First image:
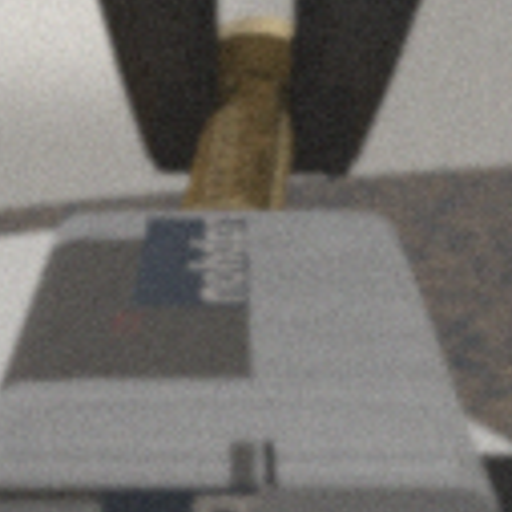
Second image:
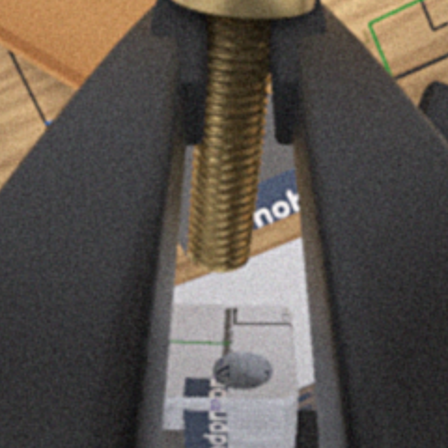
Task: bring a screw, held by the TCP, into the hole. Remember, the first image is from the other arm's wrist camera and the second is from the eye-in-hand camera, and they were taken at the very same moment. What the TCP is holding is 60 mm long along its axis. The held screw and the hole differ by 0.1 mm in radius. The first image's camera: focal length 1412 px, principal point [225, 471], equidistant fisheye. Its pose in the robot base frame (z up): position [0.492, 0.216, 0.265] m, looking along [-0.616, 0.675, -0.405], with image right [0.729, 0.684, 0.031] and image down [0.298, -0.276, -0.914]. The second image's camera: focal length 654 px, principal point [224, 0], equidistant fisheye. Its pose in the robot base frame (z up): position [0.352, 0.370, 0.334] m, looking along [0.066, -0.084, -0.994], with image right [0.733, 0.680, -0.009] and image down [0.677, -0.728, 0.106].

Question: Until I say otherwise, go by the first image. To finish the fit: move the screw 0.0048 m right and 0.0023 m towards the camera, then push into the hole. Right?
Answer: Not yet. Tilt the screw's tail end 5° left and 6° away from the camera, pivoting on its tip. Then make that move, and push it straight in.
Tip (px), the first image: [224, 249]
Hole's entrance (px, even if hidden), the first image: [275, 312]
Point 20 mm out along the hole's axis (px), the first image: [268, 245]
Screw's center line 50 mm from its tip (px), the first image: [255, 108]
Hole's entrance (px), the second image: [242, 370]
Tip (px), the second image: [218, 255]
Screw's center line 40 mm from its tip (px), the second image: [236, 54]
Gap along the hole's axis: 0.0266 m
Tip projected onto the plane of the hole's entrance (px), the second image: [220, 361]
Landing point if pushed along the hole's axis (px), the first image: [223, 338]
